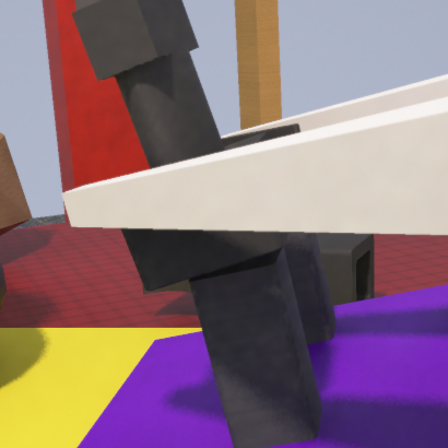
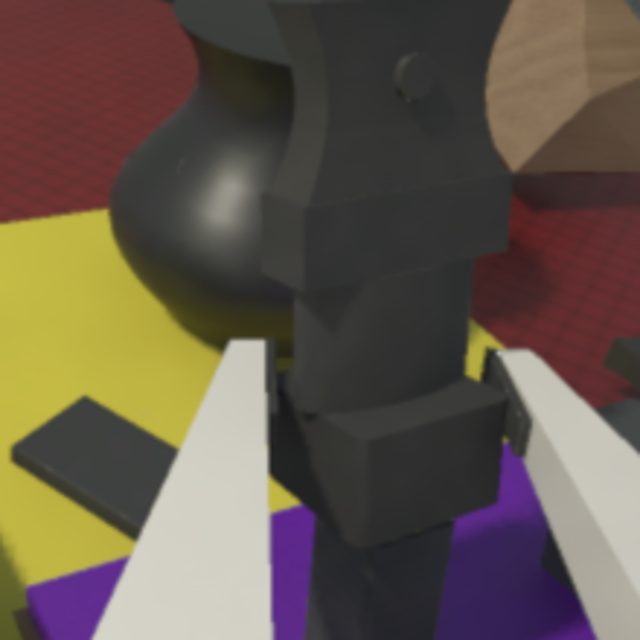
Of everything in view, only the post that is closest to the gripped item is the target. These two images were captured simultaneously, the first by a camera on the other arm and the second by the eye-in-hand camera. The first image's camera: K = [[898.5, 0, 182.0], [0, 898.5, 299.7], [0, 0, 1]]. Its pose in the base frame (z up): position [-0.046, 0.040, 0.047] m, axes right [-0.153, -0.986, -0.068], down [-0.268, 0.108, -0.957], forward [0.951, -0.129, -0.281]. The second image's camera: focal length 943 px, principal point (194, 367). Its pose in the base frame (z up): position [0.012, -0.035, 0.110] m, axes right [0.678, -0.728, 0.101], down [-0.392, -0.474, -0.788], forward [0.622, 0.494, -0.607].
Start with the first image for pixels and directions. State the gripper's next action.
Swing the gripped item's rear end 6° right, pivoting on its leading end. Shift the gripped item 1.9 mm right. Then push it straight on.

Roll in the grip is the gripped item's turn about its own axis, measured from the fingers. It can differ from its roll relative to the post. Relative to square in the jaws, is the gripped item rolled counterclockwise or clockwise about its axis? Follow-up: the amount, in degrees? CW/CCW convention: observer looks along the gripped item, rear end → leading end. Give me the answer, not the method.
counterclockwise, 30°

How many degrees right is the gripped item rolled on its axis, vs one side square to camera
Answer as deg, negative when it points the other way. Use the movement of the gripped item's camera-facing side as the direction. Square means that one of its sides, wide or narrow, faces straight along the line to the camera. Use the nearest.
-14
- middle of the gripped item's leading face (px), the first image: (224, 252)
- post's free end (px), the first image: (237, 262)
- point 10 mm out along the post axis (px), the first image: (224, 211)
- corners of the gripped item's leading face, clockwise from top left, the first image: (175, 255), (297, 215), (283, 249), (143, 293)
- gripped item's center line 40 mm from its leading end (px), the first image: (148, 49)
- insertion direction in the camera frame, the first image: [0.25, 0.94, 0.23]
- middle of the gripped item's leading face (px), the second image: (379, 488)
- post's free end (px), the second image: (385, 506)
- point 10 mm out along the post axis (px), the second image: (392, 453)
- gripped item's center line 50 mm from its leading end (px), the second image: (389, 175)
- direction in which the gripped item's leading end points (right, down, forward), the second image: [0.05, 0.92, 0.39]
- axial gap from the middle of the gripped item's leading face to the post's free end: 2.4 mm
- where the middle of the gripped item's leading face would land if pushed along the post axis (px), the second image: (377, 500)
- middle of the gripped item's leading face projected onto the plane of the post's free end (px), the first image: (227, 264)

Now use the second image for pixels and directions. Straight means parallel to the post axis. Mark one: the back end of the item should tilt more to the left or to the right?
right

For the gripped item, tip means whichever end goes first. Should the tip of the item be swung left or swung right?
It should be swung left.
